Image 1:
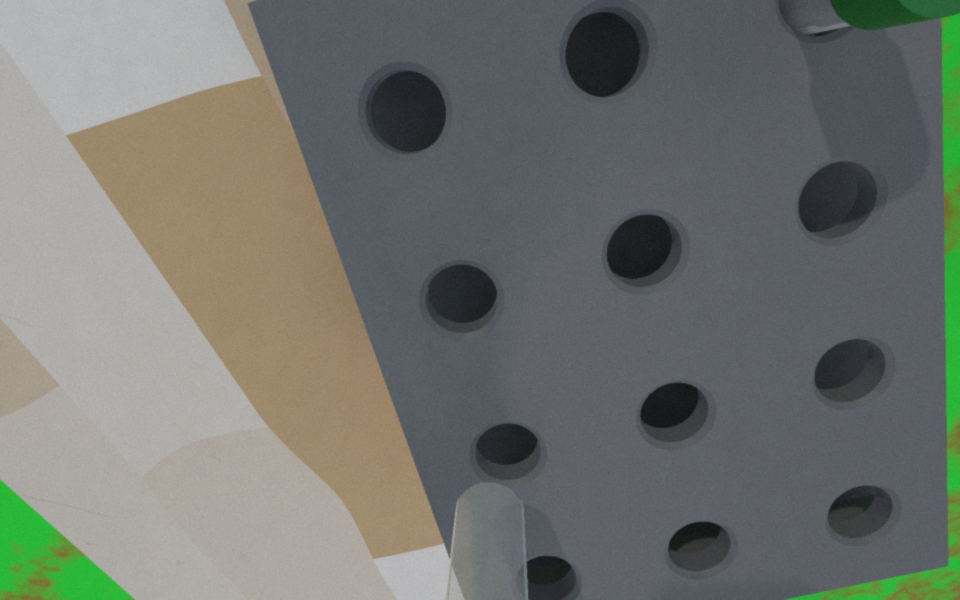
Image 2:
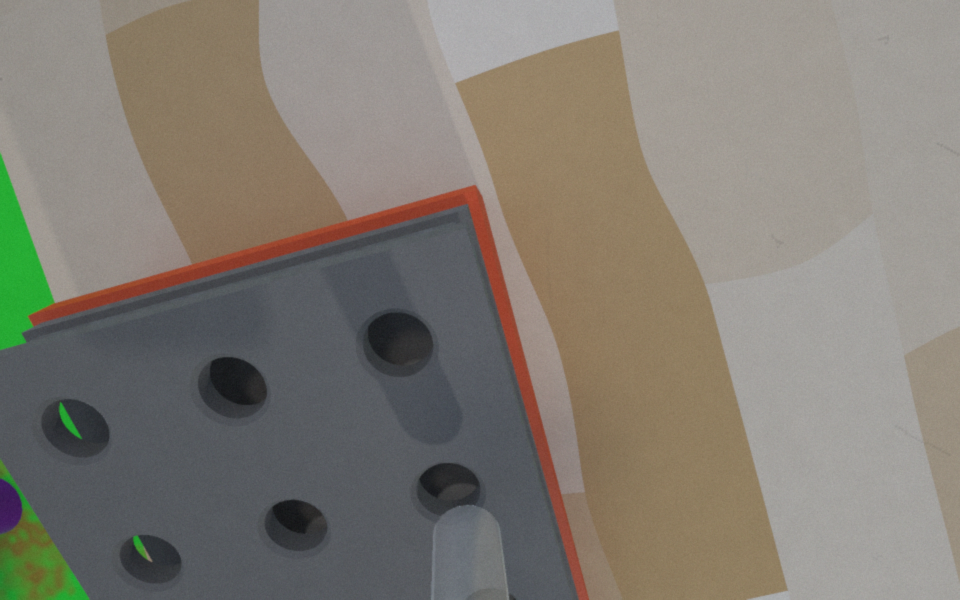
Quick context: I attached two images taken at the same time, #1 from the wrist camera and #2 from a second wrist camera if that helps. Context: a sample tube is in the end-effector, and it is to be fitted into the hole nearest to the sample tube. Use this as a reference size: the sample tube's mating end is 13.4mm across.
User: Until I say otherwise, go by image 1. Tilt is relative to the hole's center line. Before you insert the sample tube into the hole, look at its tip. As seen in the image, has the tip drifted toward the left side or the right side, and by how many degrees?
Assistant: The right side, 2.7 degrees

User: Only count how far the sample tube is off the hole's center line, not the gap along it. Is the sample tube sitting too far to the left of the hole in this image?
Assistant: Yes

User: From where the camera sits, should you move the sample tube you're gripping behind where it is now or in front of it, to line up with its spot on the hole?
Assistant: In front
